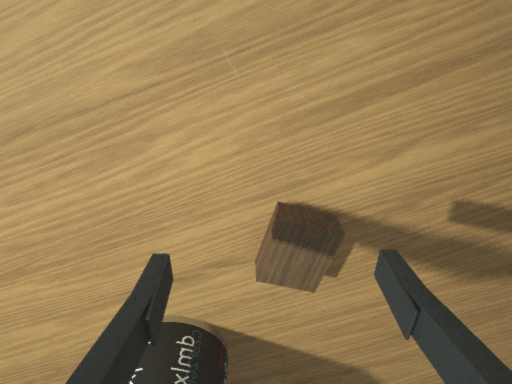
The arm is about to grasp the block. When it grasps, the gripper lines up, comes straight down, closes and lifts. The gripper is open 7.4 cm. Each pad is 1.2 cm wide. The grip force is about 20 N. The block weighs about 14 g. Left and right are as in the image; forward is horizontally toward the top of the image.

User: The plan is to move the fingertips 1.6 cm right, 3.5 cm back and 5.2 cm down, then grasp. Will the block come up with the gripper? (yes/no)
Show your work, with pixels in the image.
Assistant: Open fingertips: (227, 249) and (360, 247)
Their height above the table: 0.4 cm
Way in: clear.
The fingers overlap it by 1.3 cm from their tips.
Width at the pads: 3.8 cm
Once gripped, the pads press on it about 15° from head-on.
Weight: about 14 g
Center of mass: (296, 248), 0.4 cm horizontally from the middle of where it's gripped
The pads can hold that.
Answer: yes

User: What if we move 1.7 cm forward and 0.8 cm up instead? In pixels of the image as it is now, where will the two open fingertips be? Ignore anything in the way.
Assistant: (159, 243) and (395, 239)

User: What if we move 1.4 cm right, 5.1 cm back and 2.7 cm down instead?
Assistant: (223, 306) and (367, 303)

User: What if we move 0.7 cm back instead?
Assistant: (173, 280) and (373, 276)
